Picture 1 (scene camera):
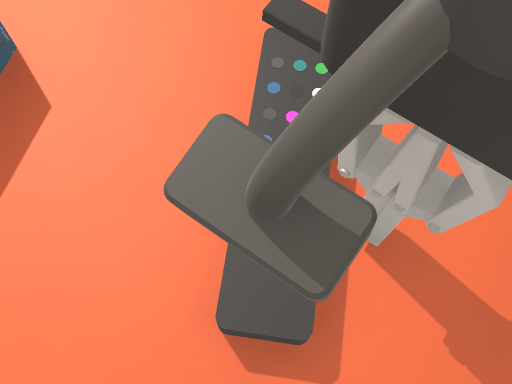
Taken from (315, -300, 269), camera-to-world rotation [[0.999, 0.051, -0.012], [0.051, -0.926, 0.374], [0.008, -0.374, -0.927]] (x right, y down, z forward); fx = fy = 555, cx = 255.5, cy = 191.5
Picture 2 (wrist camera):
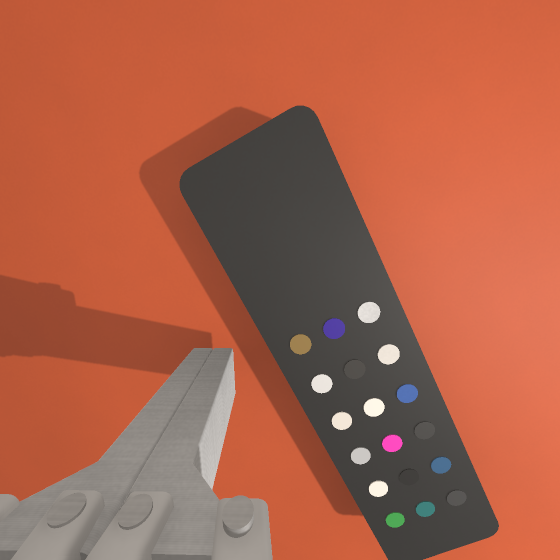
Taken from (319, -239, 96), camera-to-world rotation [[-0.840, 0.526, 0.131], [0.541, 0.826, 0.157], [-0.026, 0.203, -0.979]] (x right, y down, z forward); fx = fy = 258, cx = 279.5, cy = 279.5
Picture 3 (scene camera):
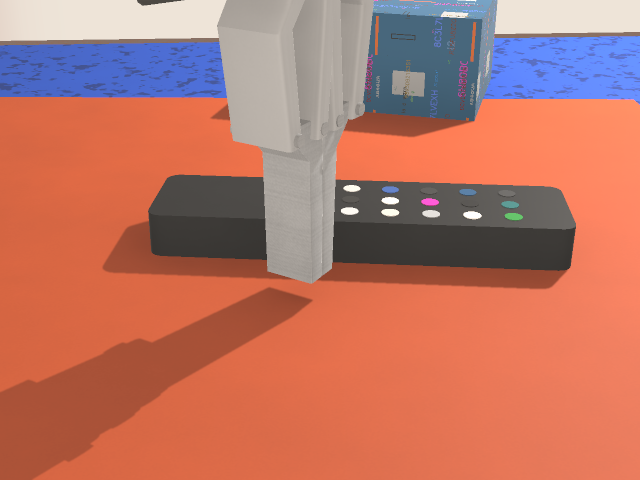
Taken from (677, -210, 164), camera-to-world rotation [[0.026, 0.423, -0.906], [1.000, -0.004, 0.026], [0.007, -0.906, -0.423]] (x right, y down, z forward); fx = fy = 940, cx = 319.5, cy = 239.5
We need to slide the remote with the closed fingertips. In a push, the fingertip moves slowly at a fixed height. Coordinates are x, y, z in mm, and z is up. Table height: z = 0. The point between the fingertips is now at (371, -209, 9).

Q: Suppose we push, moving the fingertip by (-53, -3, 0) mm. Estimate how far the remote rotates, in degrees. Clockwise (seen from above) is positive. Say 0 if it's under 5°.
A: 24

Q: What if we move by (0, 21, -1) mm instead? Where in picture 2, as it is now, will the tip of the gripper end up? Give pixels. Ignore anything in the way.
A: (246, 412)
